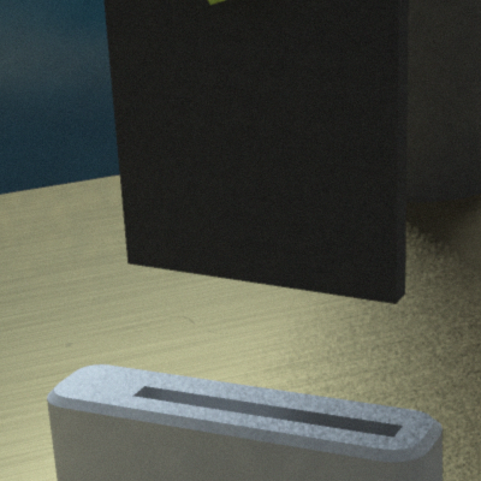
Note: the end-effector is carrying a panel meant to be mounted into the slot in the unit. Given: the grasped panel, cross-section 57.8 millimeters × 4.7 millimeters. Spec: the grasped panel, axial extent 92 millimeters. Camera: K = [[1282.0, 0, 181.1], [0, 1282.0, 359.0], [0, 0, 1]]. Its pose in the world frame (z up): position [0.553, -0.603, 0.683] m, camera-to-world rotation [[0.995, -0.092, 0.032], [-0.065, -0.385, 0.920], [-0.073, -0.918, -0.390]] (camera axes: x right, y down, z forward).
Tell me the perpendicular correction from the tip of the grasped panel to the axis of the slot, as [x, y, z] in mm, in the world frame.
[-0.9, 1.5, 0.0]
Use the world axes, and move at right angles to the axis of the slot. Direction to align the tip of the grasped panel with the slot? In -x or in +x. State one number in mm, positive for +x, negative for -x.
-1
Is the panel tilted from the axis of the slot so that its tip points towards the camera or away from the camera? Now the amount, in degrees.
away, 3 deg
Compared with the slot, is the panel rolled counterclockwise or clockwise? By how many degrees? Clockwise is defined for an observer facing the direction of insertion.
clockwise, 1 deg
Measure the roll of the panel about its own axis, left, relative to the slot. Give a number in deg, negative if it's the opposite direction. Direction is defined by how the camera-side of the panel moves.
1
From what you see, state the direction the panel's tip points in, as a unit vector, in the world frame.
[0.00, 0.05, -1.00]
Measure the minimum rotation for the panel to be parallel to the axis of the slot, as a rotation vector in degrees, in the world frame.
[-3, 0, 0]
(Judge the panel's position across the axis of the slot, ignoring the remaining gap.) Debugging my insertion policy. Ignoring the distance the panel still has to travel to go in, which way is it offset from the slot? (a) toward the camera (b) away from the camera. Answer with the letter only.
a
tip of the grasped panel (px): (260, 279)
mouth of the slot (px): (261, 410)
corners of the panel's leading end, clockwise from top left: (127, 264), (139, 256), (405, 295), (396, 304)
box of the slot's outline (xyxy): [132, 386, 403, 437]
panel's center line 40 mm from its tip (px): (251, 75)
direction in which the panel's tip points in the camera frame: [0.07, 0.90, 0.44]
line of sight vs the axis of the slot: 65 deg
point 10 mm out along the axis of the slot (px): (259, 365)
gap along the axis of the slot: 29 mm
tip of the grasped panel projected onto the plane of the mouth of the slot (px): (267, 412)
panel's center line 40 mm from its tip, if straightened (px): (249, 73)
